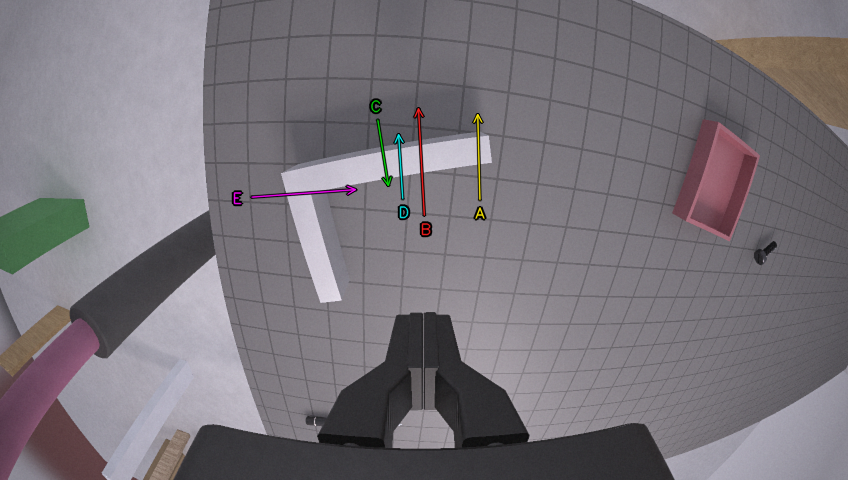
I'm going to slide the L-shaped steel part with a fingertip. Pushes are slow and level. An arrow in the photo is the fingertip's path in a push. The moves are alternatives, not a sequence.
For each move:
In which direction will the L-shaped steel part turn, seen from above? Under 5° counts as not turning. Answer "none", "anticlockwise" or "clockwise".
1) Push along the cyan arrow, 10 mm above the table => anticlockwise
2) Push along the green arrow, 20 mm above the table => clockwise
